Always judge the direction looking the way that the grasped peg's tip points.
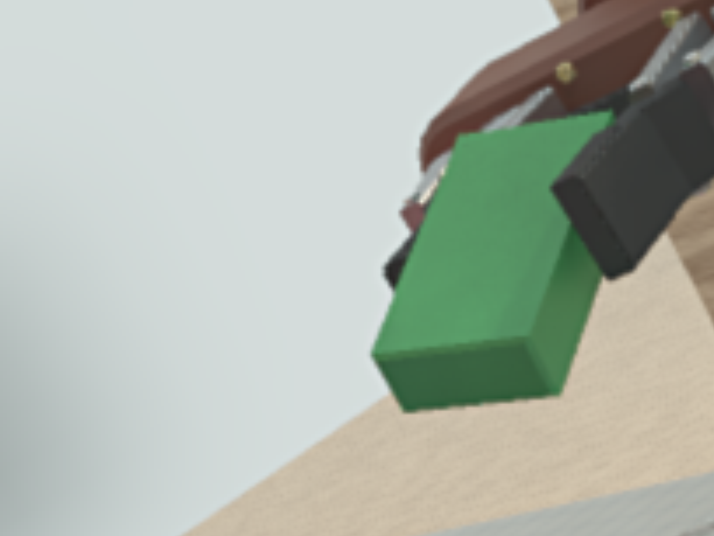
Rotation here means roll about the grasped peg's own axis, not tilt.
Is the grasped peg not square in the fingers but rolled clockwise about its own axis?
No
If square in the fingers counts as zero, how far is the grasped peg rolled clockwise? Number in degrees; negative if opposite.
-16
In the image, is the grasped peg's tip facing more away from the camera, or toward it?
Toward
